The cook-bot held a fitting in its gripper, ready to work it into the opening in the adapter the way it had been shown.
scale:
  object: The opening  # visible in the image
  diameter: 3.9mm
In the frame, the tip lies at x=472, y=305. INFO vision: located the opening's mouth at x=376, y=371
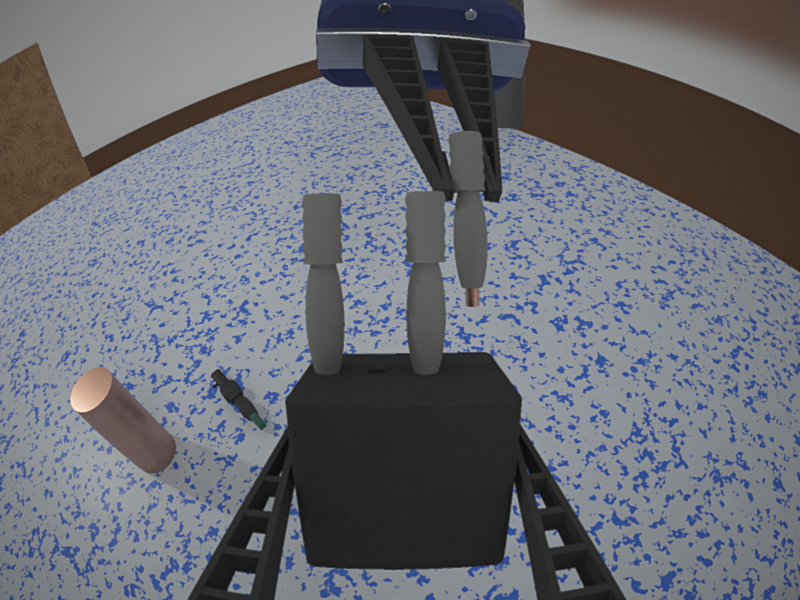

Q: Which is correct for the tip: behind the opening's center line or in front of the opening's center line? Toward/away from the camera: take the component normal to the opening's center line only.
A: Behind
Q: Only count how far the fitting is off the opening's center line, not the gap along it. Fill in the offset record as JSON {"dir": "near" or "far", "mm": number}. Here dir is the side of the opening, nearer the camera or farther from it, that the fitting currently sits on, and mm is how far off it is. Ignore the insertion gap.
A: {"dir": "far", "mm": 17.7}
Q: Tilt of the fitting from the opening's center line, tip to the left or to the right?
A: Right
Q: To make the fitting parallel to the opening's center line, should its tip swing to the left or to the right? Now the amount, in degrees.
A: Left, 2 deg
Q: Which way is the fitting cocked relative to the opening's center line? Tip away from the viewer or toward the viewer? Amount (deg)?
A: Away, 1 deg
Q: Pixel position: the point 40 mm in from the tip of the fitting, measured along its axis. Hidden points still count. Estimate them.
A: x=465, y=150
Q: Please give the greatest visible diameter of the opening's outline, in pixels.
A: 17 px
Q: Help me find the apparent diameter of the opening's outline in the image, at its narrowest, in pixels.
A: 5 px
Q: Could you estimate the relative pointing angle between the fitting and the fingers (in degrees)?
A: 43 deg
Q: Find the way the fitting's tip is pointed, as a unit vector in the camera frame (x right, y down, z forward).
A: [0.05, 0.99, 0.16]
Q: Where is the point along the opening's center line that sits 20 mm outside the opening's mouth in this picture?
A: x=374, y=283
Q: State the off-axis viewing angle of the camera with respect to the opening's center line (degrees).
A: 72 deg
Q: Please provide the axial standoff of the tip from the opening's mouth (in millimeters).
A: 12.1 mm
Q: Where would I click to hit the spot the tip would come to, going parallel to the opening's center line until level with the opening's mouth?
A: x=471, y=350
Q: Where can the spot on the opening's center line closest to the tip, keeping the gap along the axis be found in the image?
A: x=375, y=318
